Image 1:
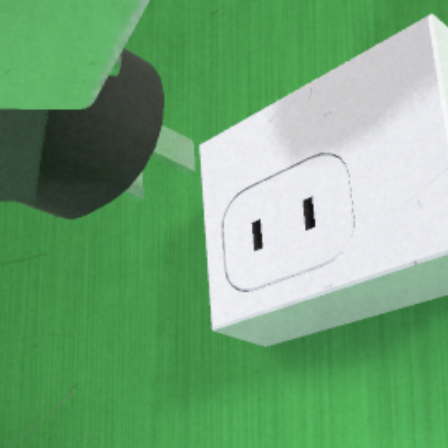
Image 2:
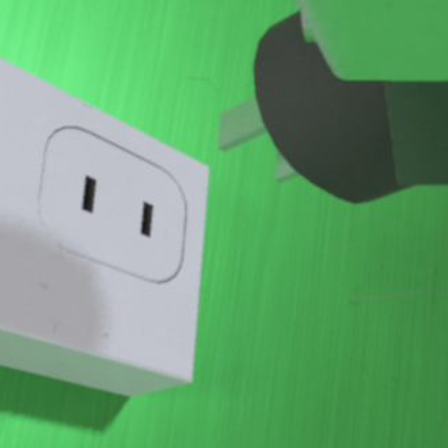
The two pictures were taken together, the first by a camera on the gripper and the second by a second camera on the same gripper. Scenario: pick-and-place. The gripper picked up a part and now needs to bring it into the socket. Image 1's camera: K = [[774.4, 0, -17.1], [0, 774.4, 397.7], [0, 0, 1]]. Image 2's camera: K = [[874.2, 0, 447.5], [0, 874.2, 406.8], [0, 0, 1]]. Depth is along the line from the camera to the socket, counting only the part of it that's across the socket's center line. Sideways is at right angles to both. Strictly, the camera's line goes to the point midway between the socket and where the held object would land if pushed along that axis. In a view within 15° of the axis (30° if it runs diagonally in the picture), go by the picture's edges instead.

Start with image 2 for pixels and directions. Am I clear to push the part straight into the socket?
Yes. It's lined up and straight, so push it straight in.
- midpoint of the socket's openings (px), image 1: (282, 224)
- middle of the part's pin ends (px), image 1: (166, 173)
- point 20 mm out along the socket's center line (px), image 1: (223, 197)
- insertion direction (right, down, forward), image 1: [0.81, 0.15, 0.56]
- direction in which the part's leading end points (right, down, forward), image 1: [0.81, 0.15, 0.57]
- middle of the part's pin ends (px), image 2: (250, 150)
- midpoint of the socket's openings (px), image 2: (118, 207)
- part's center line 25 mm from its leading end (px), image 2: (360, 100)
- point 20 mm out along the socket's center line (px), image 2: (185, 177)
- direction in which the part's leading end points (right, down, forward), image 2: [-0.81, 0.14, 0.57]
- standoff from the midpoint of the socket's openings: 36.8 mm
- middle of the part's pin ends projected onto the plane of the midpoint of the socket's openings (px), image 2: (120, 207)
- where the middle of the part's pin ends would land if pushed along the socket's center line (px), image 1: (281, 225)
